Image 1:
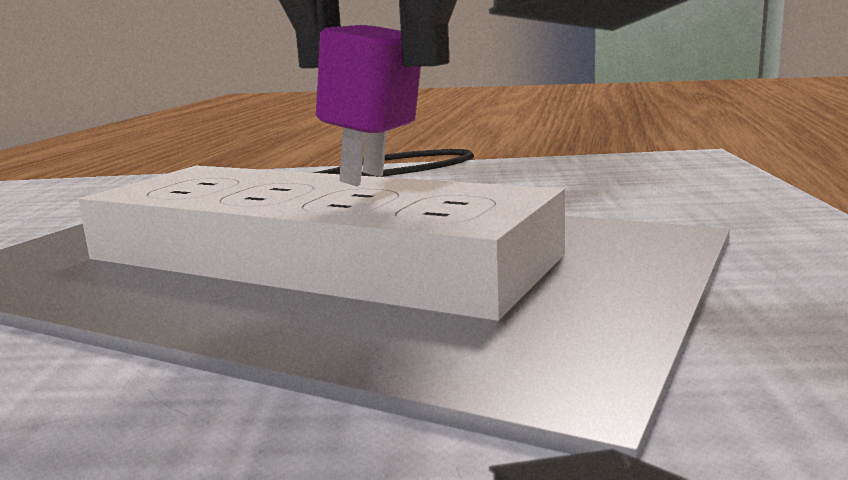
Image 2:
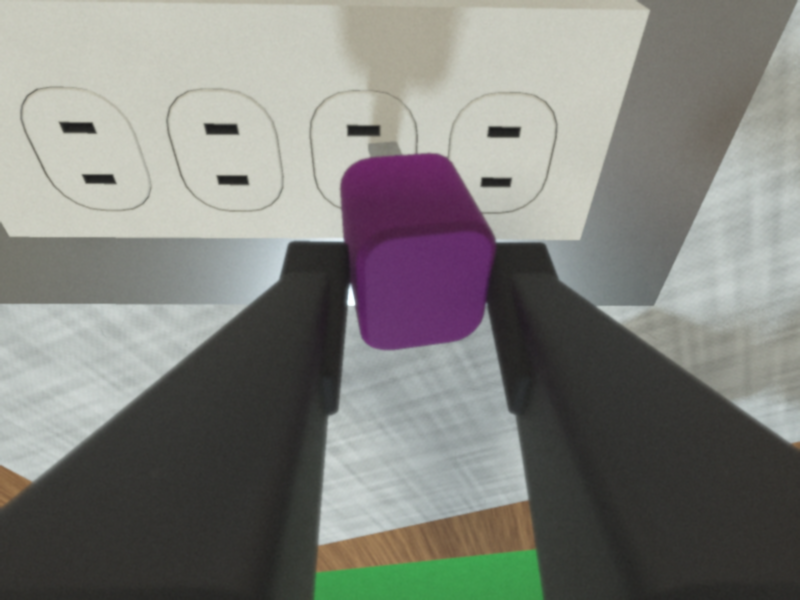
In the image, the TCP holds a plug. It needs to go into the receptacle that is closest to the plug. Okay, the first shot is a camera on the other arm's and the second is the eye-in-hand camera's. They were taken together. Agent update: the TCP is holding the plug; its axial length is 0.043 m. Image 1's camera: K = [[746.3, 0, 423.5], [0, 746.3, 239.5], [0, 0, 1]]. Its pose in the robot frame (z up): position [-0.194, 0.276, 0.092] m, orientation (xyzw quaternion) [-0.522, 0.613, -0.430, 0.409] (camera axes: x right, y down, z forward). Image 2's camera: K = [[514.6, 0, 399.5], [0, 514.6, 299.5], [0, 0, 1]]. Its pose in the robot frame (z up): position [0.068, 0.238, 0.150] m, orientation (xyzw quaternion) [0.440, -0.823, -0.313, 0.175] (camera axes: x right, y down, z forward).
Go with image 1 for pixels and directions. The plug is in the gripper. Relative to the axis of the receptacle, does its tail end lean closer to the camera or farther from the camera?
closer
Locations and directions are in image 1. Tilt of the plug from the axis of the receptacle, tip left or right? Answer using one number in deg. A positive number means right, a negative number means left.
-8.8
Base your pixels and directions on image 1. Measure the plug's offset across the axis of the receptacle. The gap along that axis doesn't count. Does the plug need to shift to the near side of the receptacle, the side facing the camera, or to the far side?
far
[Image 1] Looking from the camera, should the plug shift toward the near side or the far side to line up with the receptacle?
Far side
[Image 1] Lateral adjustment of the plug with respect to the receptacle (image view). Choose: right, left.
Left
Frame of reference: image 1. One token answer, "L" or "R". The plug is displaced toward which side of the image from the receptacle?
R
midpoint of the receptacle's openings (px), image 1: [351, 200]
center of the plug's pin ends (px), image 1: [361, 179]
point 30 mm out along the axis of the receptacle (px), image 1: [343, 100]
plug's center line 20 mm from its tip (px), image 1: [367, 112]
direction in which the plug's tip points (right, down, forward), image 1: [-0.11, 0.92, 0.37]
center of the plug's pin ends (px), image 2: [382, 171]
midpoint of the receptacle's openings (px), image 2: [364, 156]
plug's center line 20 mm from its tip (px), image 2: [399, 220]
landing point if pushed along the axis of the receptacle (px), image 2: [382, 157]
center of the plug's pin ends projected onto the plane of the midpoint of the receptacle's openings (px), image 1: [363, 201]
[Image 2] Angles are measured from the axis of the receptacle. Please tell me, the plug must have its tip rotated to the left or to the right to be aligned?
To the right.
